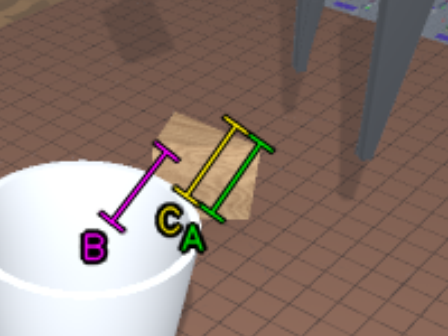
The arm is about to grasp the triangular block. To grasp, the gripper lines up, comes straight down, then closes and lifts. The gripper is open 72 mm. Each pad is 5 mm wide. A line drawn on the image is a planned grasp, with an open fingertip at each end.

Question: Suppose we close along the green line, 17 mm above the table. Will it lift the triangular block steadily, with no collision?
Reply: Yes.
